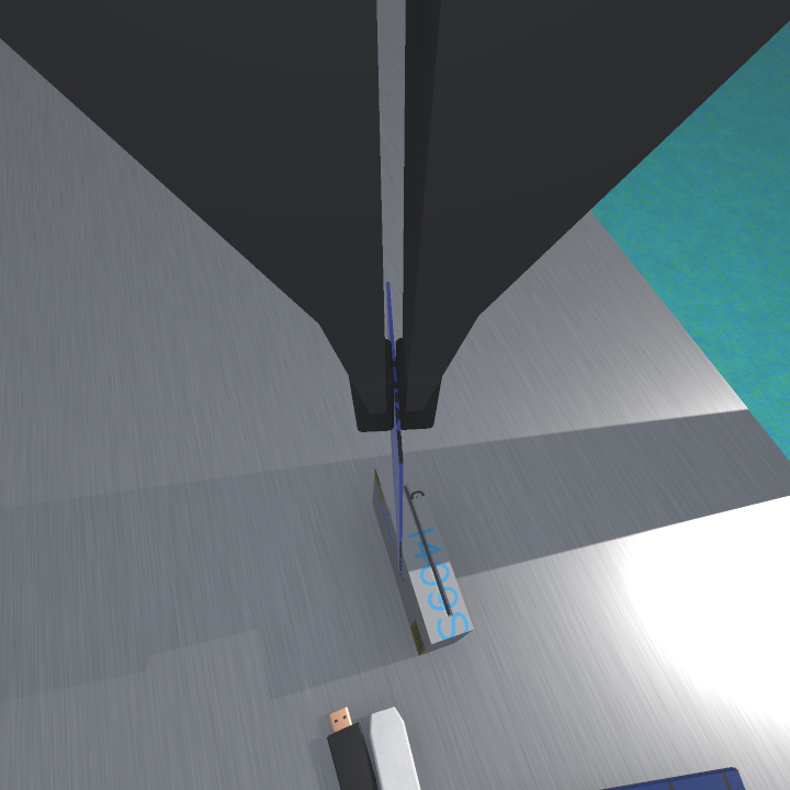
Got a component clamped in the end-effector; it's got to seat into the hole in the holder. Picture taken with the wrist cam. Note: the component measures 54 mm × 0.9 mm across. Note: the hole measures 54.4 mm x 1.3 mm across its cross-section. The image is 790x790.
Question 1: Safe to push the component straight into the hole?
No. Tilt the component's top 4.6 degrees right, pivoting on its leading end. Turn it 14.3 degrees counterclockwise, as seen from its top. Move the component 16 mm right and 6 mm closer to the camera. Then slide it straight in.
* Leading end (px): (395, 501)
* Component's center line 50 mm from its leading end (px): (394, 435)
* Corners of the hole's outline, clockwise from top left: (404, 487), (407, 487), (450, 611), (447, 612)
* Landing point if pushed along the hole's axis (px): (392, 521)
